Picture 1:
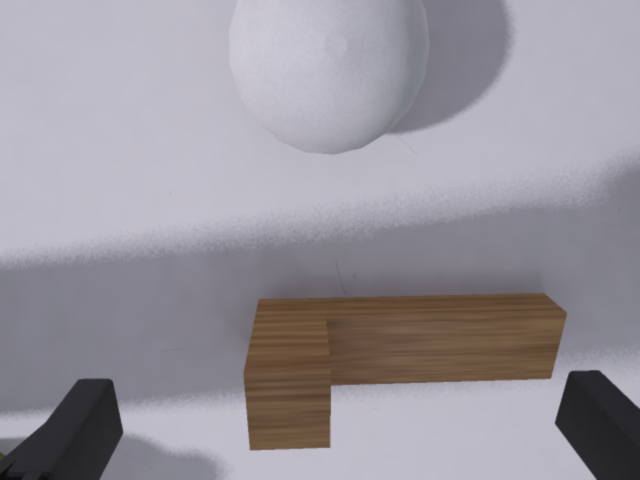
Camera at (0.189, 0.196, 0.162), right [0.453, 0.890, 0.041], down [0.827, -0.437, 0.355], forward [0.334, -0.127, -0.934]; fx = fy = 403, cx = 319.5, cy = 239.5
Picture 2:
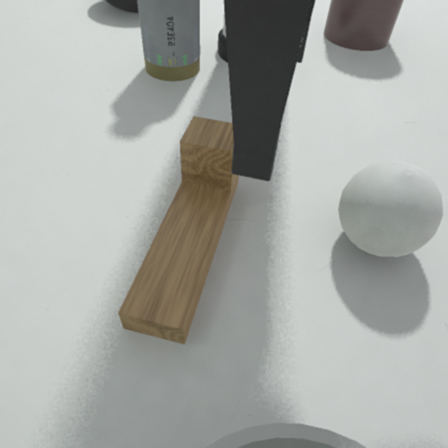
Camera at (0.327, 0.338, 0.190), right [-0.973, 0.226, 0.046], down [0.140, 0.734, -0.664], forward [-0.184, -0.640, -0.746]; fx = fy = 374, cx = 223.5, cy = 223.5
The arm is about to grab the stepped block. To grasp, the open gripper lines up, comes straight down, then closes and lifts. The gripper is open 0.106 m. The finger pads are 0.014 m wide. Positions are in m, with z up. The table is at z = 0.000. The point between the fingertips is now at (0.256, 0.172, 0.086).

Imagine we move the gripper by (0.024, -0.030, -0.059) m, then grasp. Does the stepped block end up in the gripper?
Yes
